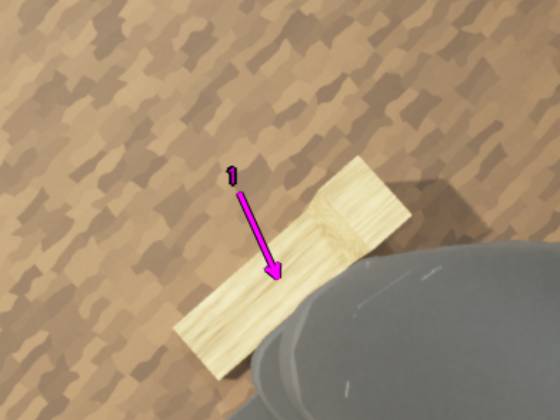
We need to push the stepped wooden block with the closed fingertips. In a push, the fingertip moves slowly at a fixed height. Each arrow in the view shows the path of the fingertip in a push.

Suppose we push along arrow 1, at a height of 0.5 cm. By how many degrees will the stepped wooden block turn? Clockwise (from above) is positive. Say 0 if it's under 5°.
-27
